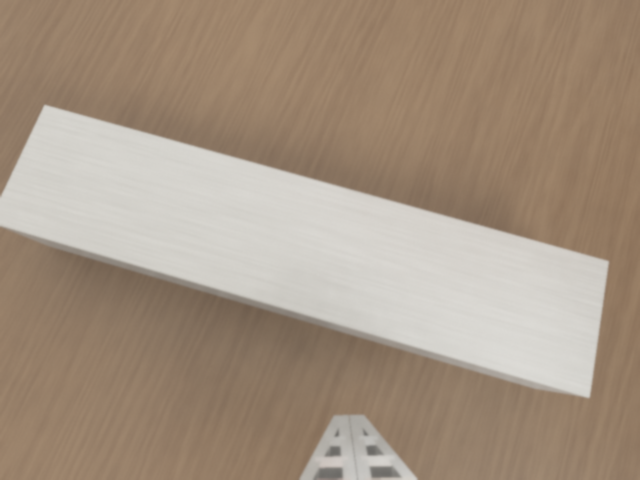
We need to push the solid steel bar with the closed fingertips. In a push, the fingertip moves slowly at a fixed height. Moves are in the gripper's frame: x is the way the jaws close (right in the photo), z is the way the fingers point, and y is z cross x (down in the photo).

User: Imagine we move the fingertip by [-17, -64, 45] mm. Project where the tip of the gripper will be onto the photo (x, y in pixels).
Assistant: [288, 168]

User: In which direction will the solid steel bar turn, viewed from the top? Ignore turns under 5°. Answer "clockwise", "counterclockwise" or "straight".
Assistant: counterclockwise

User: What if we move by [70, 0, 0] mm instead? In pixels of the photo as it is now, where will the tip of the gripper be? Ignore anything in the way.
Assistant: [594, 422]

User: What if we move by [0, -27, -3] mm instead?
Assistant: [351, 353]

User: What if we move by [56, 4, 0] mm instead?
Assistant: [542, 434]

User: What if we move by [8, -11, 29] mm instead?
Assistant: [366, 336]

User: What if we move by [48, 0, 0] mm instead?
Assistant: [519, 423]

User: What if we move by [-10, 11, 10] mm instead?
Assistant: [311, 431]
